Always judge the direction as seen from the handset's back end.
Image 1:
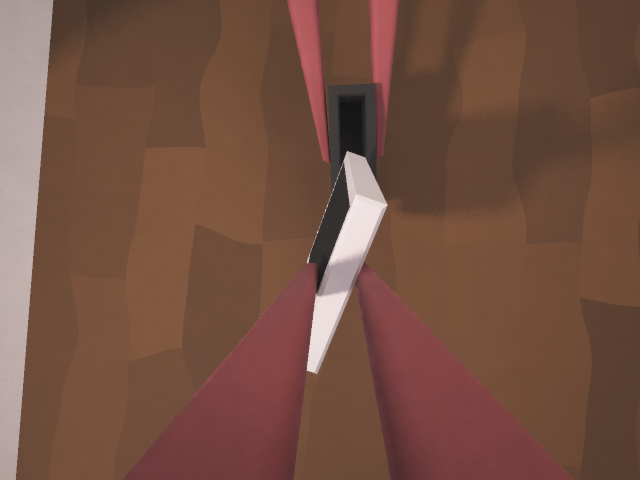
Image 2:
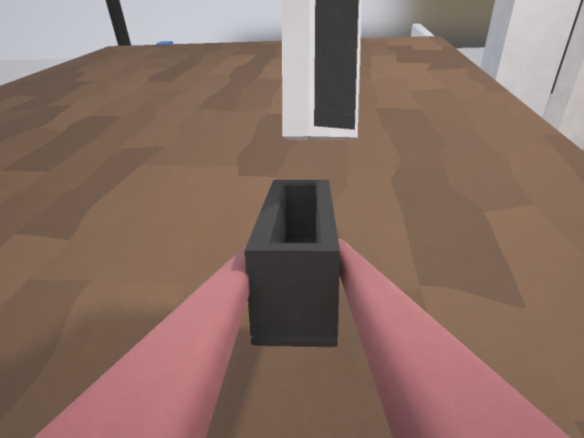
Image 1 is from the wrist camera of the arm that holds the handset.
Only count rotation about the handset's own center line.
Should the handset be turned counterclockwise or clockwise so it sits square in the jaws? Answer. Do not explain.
counterclockwise
